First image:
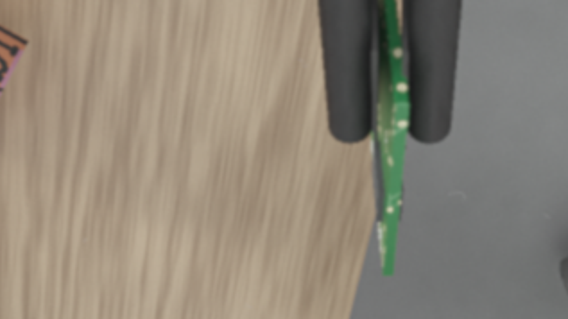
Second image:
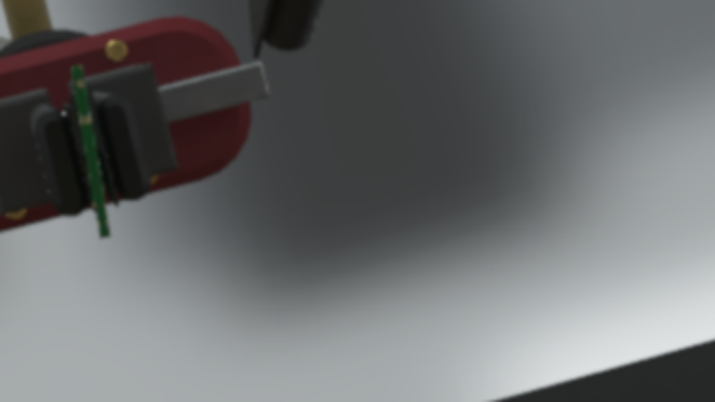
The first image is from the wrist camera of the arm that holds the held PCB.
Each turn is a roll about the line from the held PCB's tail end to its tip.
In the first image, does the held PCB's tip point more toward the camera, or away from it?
away

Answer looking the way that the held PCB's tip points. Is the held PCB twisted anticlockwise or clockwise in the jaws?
anticlockwise
